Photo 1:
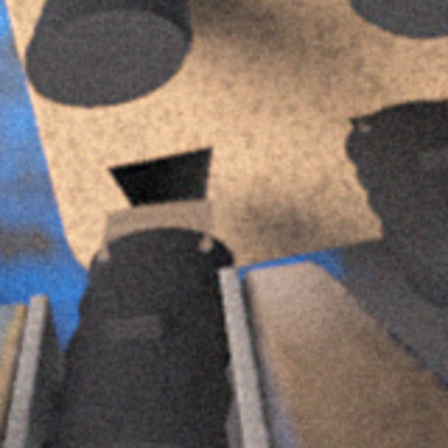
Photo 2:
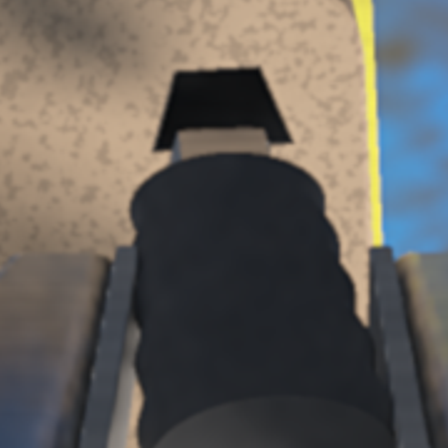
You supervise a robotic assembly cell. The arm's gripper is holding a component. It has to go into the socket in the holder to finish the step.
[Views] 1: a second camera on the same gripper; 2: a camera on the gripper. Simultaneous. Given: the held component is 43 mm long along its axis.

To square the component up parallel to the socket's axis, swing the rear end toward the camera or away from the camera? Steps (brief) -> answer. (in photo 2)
If it were straight, the component would be seen about 25° from end-on
It's seen about 23° from end-on
Its rear end leans 25 - 23 = 2° toward the camera, so its tip points away from the camera
=> Away
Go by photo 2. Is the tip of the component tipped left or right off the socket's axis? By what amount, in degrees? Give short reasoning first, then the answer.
Tip at (218, 153)
30 mm back along its center line: (252, 343)
If it were straight, that would be at (212, 360)
The difference has a component of 39.7 px right
At about 16.17 px/mm, that's 39.7 / 16.17 = 2.5 mm
Its rear end leans asin(2.5 / 30) = 5° that way, so its tip points left
=> Left, 5°
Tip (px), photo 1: (167, 221)
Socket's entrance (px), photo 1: (166, 186)
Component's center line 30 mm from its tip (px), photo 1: (143, 386)
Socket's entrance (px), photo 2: (220, 108)
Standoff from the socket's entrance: 9.4 mm
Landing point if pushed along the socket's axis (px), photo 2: (219, 107)
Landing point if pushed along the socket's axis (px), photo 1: (166, 187)
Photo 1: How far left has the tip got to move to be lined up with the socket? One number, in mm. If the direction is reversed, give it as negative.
0.0
